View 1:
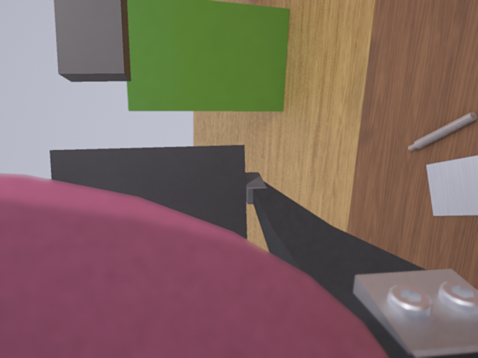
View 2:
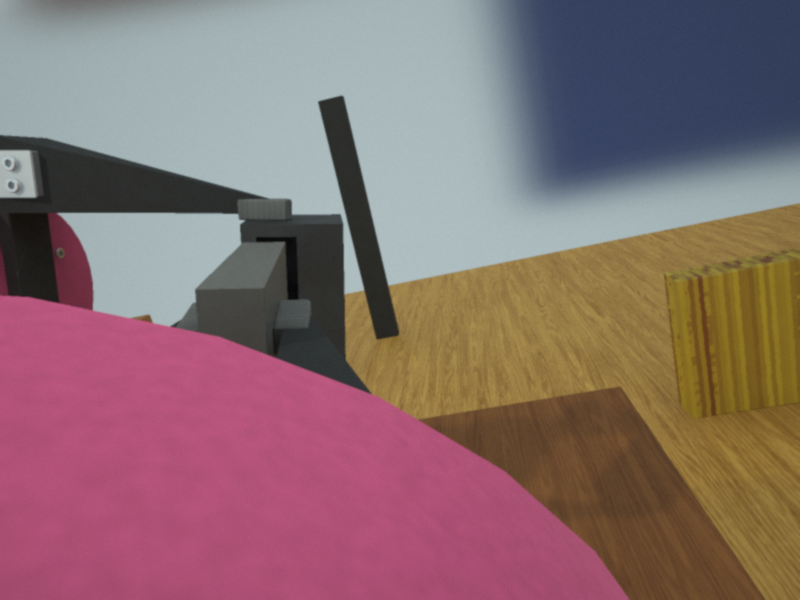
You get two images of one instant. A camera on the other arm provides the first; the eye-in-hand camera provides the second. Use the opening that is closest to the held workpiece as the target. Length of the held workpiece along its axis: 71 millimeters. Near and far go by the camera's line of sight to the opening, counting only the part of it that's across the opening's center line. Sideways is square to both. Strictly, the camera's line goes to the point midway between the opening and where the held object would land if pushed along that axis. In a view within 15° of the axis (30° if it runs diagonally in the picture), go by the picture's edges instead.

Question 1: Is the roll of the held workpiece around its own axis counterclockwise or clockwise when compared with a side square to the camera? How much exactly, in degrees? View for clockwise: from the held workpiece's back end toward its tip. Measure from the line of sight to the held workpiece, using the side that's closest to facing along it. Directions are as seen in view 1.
16° clockwise

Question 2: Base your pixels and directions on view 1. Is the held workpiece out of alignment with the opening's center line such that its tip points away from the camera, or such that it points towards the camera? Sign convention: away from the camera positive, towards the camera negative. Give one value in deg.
-1

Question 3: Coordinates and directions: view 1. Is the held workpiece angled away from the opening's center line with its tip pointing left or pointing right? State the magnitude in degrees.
0°

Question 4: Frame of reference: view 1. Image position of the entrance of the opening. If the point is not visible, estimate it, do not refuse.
(107, 149)

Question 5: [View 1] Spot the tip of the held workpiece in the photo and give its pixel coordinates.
(96, 77)

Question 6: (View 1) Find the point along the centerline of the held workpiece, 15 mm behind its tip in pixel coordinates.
(94, 38)

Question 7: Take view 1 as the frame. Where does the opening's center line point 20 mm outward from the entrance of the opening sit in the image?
(104, 98)

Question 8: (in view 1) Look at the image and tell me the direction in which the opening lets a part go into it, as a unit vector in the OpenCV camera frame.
[0.03, 1.00, 0.06]

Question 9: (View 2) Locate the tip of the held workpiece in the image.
(265, 280)

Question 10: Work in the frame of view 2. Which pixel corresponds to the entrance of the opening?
(277, 271)

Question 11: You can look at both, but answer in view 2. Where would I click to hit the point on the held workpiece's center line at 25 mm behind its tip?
(257, 297)

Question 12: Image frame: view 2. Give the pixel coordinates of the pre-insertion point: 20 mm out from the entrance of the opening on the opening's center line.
(272, 282)

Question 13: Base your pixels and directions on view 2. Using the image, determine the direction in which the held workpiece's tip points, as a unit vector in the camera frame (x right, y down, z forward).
[-0.13, -0.22, 0.97]

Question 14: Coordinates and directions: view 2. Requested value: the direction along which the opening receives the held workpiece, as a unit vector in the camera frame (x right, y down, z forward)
[-0.12, -0.22, 0.97]

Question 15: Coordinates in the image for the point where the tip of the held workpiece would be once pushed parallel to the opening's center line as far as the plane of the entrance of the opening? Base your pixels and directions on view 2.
(273, 265)

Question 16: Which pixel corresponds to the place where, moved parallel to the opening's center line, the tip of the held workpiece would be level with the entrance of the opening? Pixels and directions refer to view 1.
(100, 149)

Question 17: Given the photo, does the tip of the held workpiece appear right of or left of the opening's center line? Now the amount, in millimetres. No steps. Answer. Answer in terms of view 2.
1 mm left

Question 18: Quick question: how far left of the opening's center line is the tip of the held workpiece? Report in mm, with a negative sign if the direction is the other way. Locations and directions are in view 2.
1
